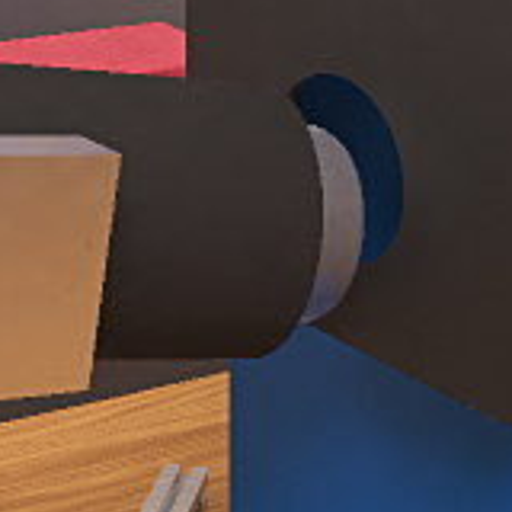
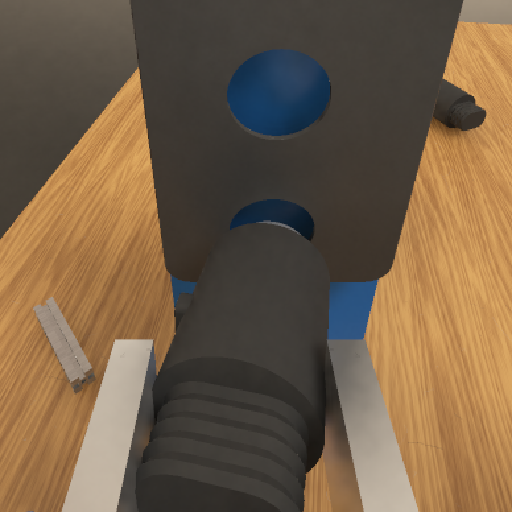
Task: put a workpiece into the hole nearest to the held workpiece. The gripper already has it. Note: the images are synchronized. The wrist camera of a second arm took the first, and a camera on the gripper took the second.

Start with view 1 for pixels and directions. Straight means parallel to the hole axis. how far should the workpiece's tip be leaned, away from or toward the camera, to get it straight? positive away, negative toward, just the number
+6°

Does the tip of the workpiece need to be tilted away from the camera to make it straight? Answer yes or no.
yes

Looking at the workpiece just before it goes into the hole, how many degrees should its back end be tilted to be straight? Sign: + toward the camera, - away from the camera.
+6°

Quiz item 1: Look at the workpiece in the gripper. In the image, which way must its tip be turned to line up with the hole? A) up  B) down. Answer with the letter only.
A

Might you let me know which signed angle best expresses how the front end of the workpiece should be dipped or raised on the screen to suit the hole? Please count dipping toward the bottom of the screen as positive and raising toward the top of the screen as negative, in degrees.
-15°

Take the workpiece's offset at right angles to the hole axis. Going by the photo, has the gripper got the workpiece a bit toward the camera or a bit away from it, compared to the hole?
A bit away from the camera, 2.7 mm.

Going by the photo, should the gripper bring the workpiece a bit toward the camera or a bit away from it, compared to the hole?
A bit toward the camera, 2.7 mm.

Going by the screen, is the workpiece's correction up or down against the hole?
The correction is up on the screen.

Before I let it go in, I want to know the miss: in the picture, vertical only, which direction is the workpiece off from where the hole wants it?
Down

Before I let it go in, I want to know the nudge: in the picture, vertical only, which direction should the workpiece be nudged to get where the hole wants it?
Up
